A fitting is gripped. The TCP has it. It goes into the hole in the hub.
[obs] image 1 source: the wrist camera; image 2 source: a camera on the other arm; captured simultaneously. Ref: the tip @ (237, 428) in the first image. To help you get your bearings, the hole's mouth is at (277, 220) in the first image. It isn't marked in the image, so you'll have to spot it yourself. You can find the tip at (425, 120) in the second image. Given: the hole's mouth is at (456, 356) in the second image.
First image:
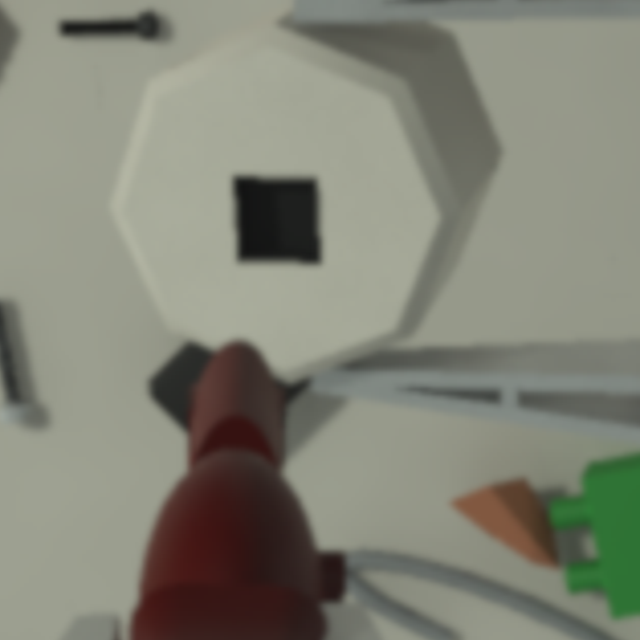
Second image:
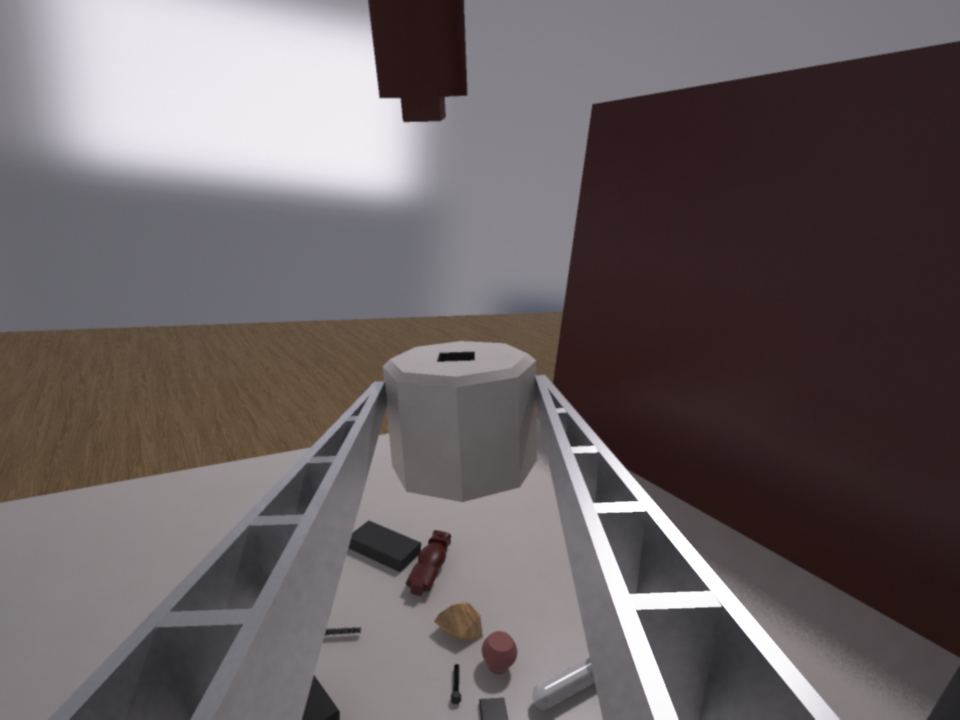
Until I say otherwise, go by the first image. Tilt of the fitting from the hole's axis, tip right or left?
Left
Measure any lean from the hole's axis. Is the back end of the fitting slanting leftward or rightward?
It slants rightward.
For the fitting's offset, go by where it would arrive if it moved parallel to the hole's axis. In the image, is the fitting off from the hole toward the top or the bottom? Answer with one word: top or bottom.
bottom
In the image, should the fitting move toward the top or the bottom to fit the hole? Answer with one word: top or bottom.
top
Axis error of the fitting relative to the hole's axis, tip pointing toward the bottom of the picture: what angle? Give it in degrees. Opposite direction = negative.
1.1
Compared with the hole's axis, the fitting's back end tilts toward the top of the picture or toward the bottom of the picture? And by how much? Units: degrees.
1.1° up
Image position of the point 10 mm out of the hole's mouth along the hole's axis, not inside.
(257, 240)
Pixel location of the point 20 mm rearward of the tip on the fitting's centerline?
(234, 502)
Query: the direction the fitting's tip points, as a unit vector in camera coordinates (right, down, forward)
[-0.01, -0.40, 0.91]
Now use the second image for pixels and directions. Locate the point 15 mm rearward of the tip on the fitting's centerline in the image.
(419, 49)
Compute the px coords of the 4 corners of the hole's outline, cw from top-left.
(440, 352), (473, 351), (473, 360), (438, 361)
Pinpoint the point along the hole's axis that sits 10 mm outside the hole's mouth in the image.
(454, 324)
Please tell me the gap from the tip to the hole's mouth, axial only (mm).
65
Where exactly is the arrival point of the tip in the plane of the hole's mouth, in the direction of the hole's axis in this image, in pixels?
(440, 368)
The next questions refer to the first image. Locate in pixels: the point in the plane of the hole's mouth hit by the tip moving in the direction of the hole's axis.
(373, 253)
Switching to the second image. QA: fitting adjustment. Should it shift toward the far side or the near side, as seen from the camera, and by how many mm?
Far side, 12 mm
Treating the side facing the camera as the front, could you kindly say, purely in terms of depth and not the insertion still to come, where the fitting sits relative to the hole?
In front of it
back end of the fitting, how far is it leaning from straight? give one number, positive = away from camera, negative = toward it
-15.1°
